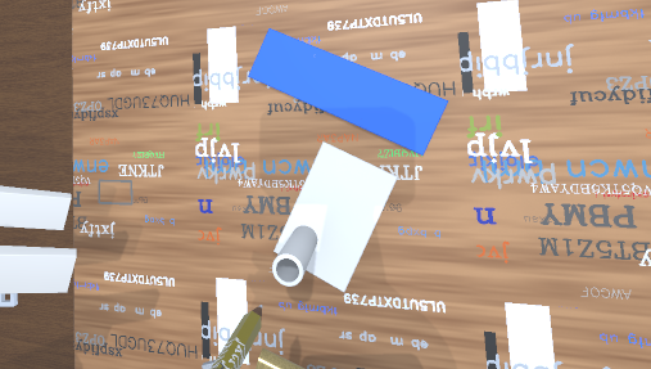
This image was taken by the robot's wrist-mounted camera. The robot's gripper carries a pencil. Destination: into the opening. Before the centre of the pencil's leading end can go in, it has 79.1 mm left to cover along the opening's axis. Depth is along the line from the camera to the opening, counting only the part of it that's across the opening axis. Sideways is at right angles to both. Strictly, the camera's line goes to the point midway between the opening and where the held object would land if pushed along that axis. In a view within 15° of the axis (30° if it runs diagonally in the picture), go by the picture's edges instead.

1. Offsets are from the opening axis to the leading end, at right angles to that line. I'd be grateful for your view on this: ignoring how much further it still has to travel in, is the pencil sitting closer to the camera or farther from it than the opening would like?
closer

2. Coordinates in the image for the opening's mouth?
(287, 270)

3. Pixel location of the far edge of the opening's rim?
(282, 280)

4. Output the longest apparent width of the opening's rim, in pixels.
25 px

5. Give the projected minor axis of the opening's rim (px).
22 px

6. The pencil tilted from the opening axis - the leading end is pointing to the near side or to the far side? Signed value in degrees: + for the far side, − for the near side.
0

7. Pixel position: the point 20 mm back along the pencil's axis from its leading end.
(248, 328)

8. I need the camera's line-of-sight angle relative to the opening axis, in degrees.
21 degrees

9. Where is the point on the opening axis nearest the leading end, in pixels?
(252, 335)

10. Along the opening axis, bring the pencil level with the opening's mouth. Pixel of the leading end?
(294, 248)

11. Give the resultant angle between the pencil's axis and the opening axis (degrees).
0 degrees
